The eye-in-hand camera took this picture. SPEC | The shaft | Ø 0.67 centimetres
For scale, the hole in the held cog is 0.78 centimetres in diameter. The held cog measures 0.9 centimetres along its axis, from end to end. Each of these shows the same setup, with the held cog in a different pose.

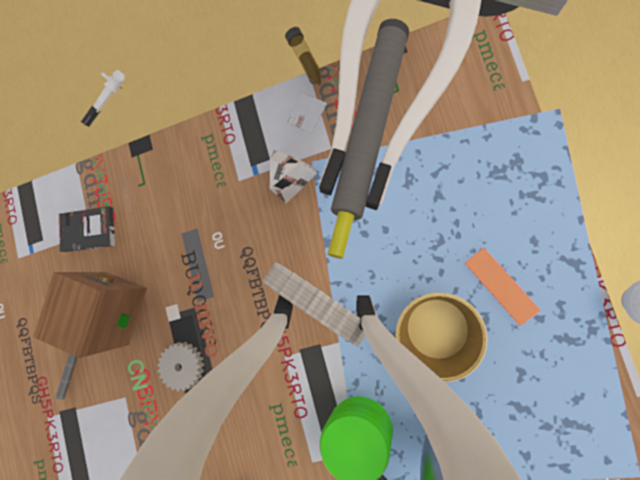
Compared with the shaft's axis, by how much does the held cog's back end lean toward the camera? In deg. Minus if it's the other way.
-4
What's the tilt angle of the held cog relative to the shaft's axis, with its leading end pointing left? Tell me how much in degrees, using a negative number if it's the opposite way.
-19
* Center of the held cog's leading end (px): [322, 294]
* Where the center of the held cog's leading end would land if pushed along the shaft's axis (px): [333, 255]

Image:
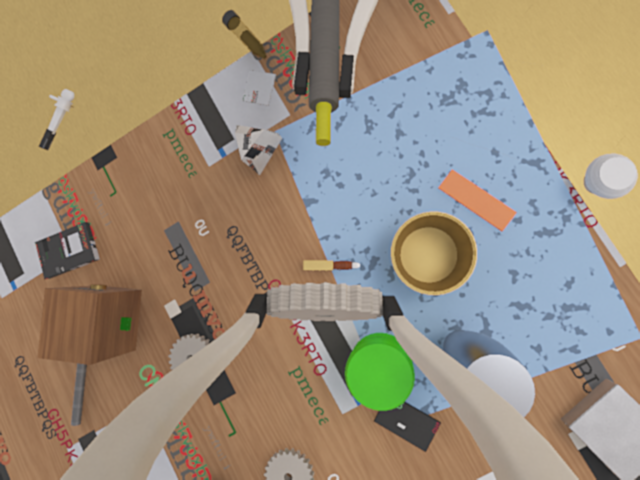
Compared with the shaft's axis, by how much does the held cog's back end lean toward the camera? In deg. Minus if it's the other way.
0
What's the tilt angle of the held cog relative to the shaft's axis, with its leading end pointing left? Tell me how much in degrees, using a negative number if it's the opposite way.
0
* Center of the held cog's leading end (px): [324, 292]
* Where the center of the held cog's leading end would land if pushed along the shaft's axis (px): [326, 142]

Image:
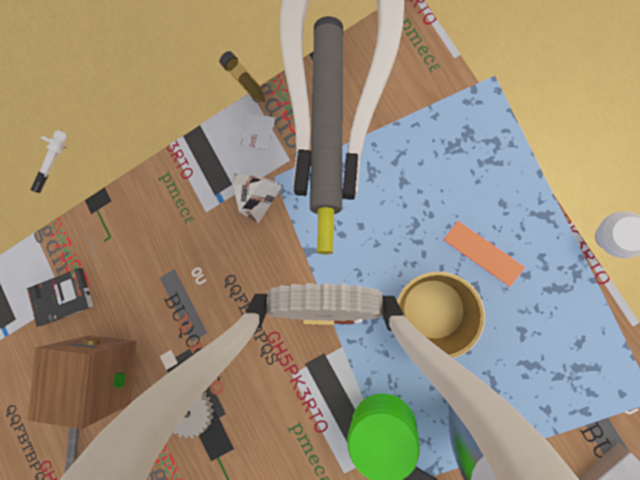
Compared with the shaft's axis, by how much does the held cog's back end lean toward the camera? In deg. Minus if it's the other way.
0
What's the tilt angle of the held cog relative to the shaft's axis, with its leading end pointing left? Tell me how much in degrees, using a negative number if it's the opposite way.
0
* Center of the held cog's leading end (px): [324, 292]
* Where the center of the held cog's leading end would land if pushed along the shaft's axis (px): [325, 252]

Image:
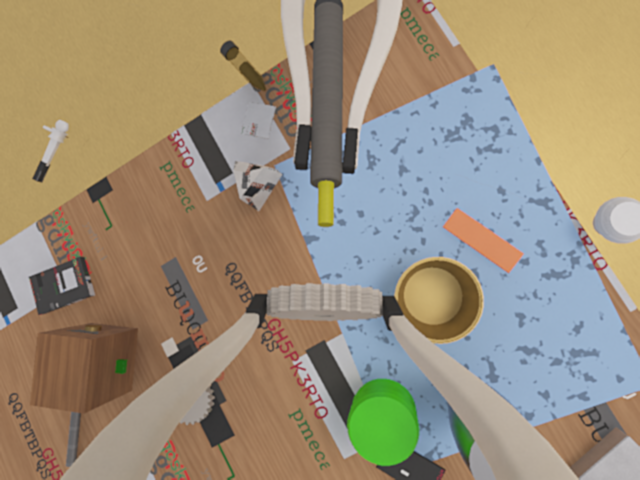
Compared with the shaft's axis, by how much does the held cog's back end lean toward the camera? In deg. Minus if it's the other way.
0
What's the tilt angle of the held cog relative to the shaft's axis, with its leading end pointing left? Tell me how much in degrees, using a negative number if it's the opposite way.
0
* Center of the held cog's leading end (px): [324, 292]
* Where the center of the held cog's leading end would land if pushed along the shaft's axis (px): [325, 225]

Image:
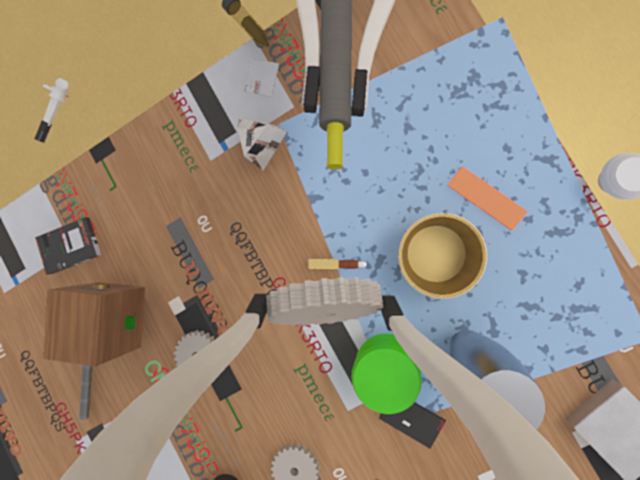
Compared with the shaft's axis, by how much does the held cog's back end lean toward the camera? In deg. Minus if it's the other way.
8
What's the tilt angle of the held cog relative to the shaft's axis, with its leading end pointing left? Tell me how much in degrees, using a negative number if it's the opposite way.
7
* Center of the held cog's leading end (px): [323, 292]
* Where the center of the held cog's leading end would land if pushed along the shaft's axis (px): [325, 169]

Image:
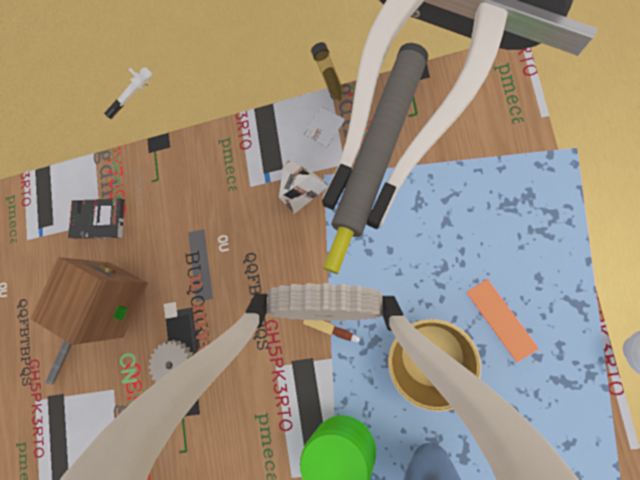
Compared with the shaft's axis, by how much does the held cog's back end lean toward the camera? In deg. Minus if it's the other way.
1
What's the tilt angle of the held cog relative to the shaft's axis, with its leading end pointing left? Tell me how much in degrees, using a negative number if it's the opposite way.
20
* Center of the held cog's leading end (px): [324, 292]
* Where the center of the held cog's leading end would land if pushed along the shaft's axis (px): [332, 271]

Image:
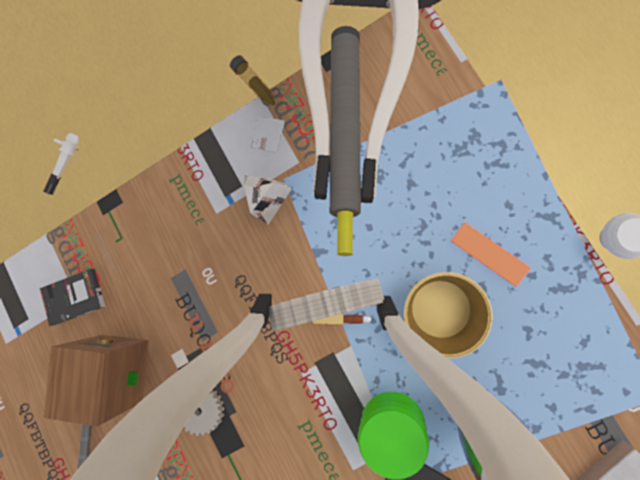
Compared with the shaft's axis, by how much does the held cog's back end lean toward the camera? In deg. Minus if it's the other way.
-6
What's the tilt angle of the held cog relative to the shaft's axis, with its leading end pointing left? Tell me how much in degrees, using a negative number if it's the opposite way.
15
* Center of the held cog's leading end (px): [323, 293]
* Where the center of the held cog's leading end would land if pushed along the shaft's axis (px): [323, 249]

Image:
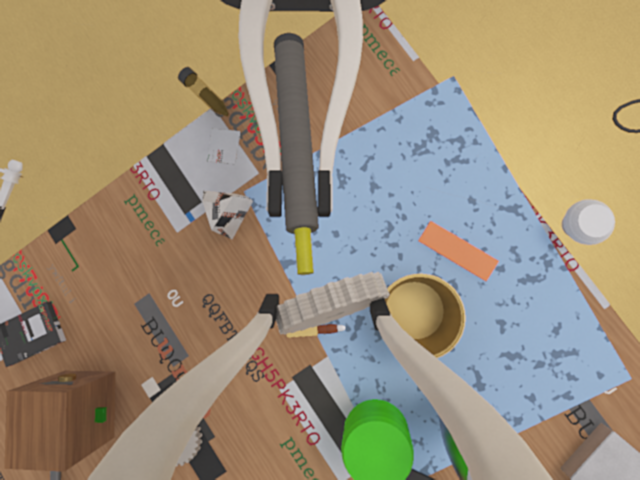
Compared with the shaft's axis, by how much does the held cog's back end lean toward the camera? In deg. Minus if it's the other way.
1
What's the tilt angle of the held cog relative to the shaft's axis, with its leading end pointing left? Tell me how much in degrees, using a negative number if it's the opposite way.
14
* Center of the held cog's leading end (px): [327, 293]
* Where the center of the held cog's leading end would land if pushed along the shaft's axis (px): [325, 272]
